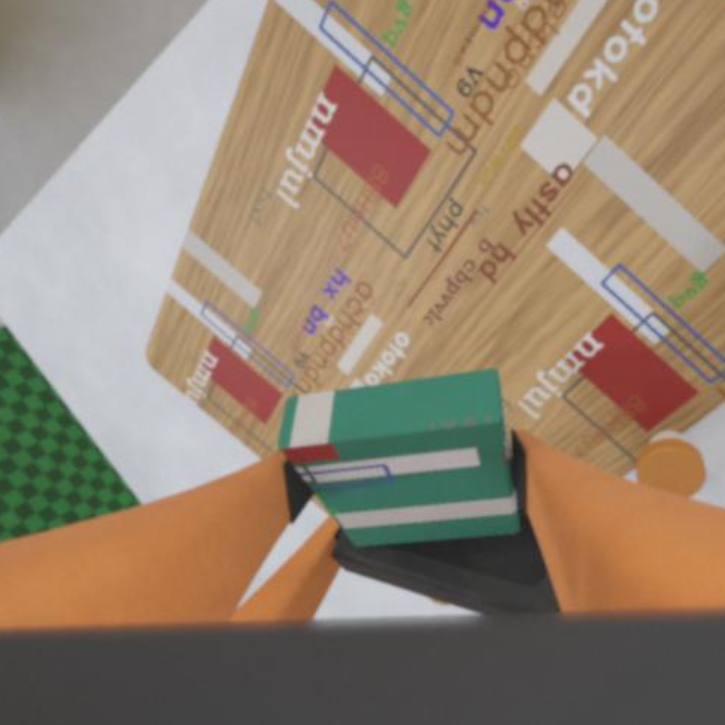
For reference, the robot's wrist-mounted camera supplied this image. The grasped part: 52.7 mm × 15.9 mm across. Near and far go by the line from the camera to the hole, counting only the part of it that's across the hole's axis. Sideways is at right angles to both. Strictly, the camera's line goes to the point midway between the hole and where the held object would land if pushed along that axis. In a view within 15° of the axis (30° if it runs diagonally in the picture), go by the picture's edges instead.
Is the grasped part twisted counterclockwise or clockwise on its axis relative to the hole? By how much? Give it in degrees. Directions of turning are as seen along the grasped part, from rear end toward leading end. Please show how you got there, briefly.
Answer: Across its leading end, its midline runs from [357, 524] to [516, 510]
Matched to the hole, that would run from [364, 499] to [513, 538]
So it's rolled about 21° counterclockwise
Answer: counterclockwise, 21 degrees
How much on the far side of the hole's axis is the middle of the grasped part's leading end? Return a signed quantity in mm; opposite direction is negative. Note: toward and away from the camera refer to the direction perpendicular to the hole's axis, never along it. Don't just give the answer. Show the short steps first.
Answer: Leading end at [434, 517], hole at [457, 529]
Gap along the axis ≈ 3.0 mm
Pushed straight in, it lands at [436, 521]
Its miss has a component of 15.9 px to the far side
Scale that way ≈ 2.79 px/mm
Offset = 15.9 / 2.79 = 5.7 mm
Answer: +5.7
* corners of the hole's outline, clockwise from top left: [388, 479], [561, 519], [541, 590], [361, 538]
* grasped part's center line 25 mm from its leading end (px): [416, 477]
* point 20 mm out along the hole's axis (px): [444, 500]
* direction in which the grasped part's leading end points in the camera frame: [0.21, 0.54, 0.81]
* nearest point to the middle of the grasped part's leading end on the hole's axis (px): [455, 525]
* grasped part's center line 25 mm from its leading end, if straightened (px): [414, 479]
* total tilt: 2 degrees
